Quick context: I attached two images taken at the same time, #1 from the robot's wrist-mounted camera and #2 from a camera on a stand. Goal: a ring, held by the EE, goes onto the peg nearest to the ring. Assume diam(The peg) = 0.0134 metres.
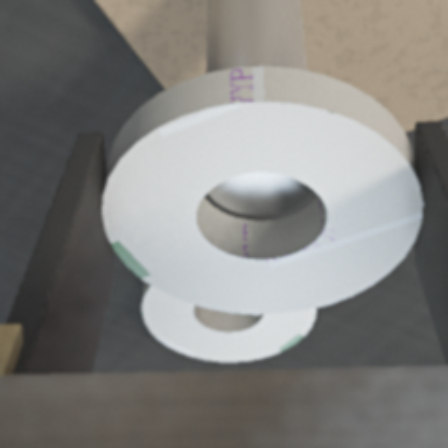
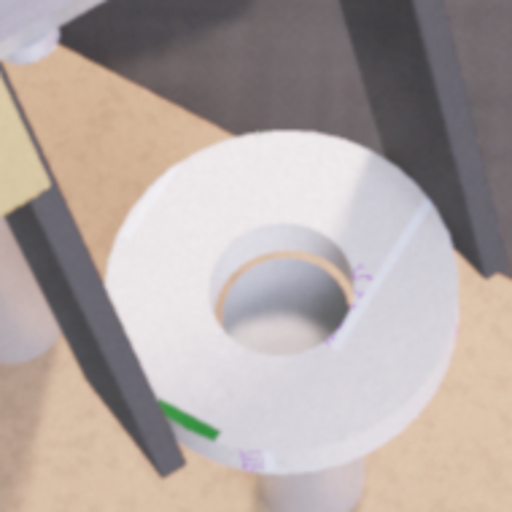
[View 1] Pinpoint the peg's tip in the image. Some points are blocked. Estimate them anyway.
[260, 177]
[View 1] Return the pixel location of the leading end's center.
[260, 179]
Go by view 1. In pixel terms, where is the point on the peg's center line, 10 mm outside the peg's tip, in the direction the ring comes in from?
[263, 247]
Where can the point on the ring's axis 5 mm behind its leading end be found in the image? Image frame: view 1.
[261, 212]
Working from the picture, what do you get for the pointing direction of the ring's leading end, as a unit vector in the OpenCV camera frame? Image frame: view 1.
[0.02, -0.58, 0.81]
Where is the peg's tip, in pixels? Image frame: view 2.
[286, 316]
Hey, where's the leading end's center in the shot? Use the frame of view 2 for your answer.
[285, 314]
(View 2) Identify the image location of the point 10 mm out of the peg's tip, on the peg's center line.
[279, 270]
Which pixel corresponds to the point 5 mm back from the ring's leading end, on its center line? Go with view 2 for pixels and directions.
[282, 292]
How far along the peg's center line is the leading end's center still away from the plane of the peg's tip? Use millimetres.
0 mm
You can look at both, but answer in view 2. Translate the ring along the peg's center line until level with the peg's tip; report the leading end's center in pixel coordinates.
[285, 315]
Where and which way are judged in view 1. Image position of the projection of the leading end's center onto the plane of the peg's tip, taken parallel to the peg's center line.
[260, 177]
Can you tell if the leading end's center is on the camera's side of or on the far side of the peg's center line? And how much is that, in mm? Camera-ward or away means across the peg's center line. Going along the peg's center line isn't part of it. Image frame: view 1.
0 mm
